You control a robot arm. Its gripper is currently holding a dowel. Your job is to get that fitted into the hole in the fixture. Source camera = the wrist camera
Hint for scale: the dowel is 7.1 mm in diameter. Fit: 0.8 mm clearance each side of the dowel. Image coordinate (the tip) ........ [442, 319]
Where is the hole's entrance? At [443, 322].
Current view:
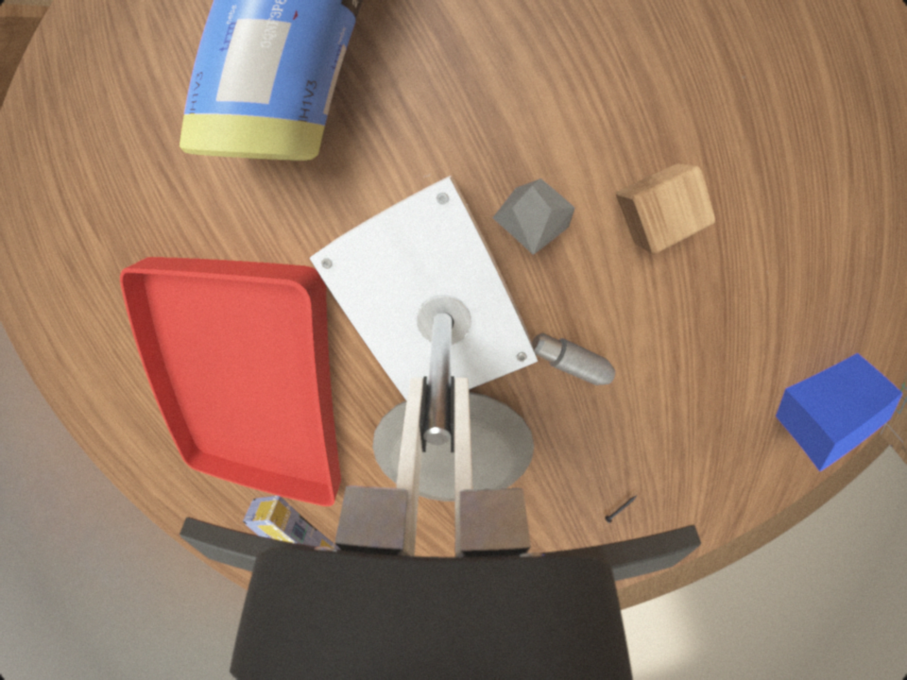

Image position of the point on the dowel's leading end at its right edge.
[449, 320]
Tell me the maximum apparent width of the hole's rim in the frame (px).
22 px
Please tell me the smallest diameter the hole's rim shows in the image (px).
19 px
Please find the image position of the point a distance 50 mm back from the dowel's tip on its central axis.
[438, 414]
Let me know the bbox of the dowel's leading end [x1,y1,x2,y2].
[435, 313, 449, 325]
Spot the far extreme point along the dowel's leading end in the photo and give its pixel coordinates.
[441, 325]
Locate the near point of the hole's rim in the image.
[444, 312]
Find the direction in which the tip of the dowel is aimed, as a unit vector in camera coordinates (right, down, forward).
[0.00, -0.58, 0.81]
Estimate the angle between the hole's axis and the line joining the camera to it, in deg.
26°
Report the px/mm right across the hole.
2.5
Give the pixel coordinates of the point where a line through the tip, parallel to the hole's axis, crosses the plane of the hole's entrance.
[442, 317]
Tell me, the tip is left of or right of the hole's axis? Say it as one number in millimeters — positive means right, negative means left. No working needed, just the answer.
-0.5
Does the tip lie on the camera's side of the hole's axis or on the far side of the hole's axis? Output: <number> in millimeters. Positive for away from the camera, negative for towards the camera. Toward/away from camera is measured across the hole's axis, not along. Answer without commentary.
-2.0
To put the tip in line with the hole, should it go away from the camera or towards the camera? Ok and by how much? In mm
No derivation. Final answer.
Away, 2.0 mm
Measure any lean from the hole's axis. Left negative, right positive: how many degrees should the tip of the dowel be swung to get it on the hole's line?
2°
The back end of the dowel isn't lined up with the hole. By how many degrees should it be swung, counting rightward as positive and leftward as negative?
-2°
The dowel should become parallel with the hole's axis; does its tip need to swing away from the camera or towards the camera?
Away
